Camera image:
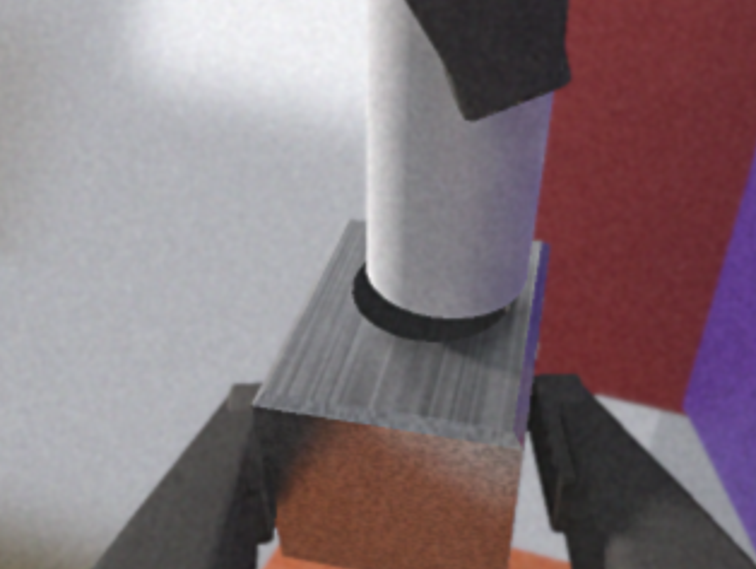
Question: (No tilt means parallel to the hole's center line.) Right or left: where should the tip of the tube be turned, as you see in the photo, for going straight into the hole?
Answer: right
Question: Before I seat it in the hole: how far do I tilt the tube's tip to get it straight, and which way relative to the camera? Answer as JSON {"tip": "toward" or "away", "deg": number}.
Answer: {"tip": "away", "deg": 3}
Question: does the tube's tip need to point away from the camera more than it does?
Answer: yes
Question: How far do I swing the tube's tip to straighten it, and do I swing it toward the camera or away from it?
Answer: 3°, away from the camera
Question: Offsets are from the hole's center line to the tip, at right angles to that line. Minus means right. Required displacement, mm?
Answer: 2 mm
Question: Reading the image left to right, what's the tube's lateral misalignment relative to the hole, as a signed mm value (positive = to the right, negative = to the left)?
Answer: +2 mm
